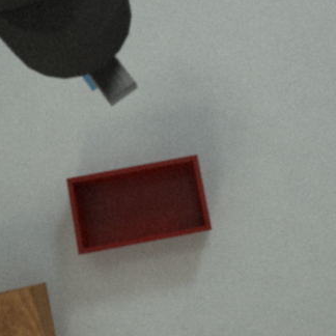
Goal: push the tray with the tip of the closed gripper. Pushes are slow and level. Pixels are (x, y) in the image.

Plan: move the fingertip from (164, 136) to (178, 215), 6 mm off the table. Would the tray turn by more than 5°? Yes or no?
Yes
